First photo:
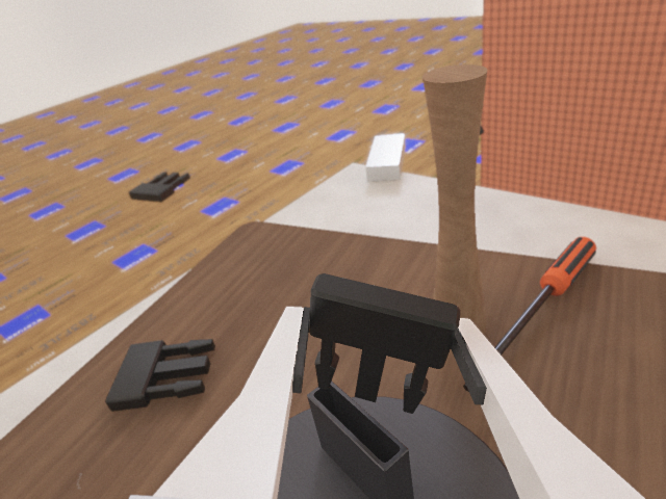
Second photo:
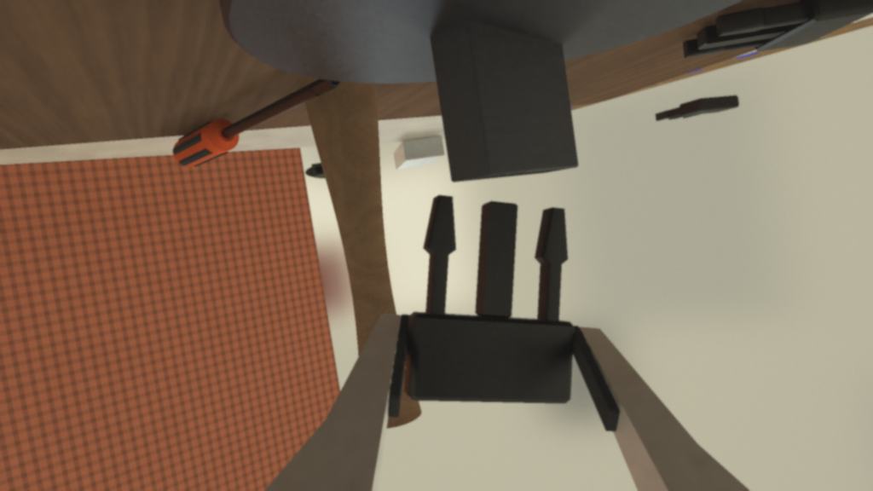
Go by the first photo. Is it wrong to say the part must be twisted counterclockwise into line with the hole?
Yes
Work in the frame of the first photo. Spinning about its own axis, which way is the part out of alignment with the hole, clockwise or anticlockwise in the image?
It's out anticlockwise.
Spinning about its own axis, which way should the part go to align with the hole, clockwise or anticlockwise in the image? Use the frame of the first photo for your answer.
It should go clockwise.
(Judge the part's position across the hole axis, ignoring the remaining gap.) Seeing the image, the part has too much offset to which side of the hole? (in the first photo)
The right
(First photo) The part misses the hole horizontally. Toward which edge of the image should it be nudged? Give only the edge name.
left
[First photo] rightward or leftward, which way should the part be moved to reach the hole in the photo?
leftward
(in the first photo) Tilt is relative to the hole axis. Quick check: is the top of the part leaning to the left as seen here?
No.
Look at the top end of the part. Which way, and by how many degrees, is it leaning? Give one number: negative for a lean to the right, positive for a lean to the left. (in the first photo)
-11.1°
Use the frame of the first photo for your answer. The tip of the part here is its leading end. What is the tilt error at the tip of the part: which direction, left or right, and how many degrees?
Left, 11.1°
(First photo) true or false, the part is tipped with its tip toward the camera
false
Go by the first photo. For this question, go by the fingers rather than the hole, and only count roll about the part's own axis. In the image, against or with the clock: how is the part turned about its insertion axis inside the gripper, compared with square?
with the clock
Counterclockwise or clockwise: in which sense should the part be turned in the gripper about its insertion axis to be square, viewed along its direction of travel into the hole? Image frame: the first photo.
Counterclockwise
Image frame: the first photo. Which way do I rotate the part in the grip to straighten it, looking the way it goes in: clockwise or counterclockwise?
counterclockwise
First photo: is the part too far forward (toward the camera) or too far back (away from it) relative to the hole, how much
too far back, 5 mm
